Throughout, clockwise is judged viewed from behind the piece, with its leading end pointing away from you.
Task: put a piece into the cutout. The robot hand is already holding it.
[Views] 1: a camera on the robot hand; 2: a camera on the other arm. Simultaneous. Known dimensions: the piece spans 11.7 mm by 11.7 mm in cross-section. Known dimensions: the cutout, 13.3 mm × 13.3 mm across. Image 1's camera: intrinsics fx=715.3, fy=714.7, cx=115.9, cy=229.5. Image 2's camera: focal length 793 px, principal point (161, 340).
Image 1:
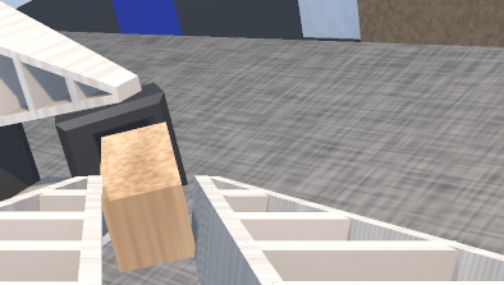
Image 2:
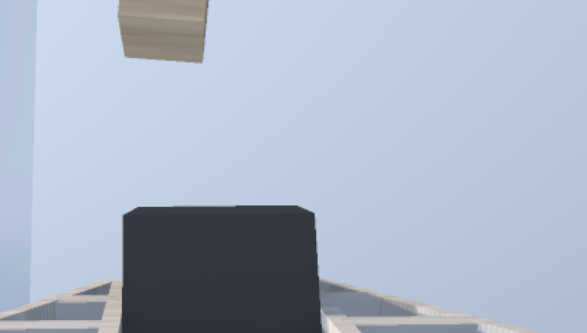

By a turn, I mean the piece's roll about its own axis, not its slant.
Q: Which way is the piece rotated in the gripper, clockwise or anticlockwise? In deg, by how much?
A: 14° anticlockwise

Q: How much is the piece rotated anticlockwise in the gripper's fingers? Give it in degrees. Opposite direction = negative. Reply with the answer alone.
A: 14

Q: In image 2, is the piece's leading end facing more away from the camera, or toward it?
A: Toward

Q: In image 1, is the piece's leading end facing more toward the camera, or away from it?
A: Away
